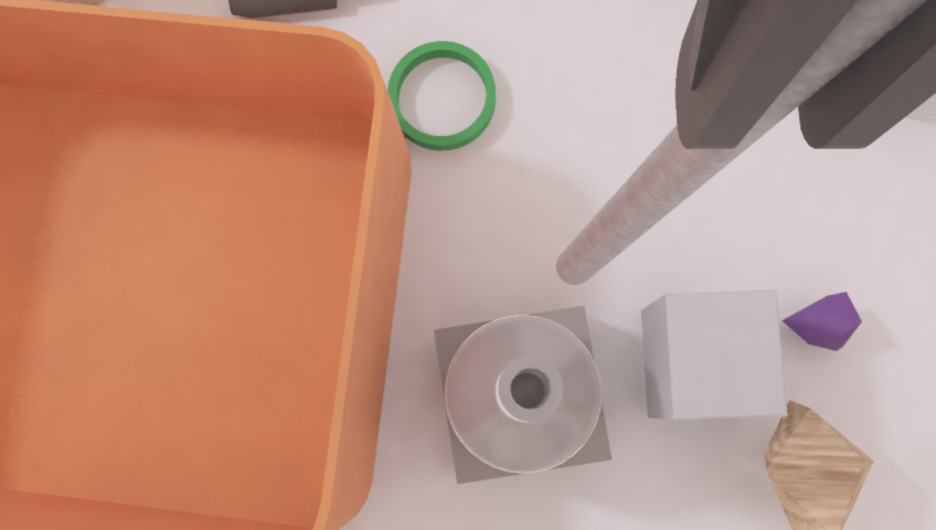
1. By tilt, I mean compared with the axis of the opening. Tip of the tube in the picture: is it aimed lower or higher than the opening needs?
lower
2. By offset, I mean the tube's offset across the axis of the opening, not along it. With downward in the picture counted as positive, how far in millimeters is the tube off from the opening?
-24.7 mm
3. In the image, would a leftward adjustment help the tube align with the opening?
Yes
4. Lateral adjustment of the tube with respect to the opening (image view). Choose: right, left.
Left
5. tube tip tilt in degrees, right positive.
-7
